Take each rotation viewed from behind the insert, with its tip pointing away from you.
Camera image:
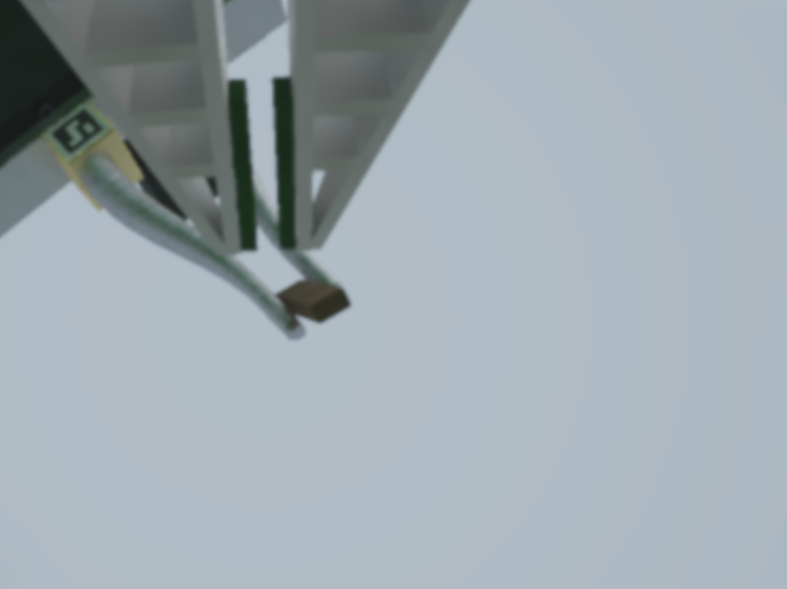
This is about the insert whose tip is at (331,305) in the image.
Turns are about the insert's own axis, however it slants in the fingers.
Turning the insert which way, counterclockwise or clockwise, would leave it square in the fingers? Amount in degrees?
10° clockwise
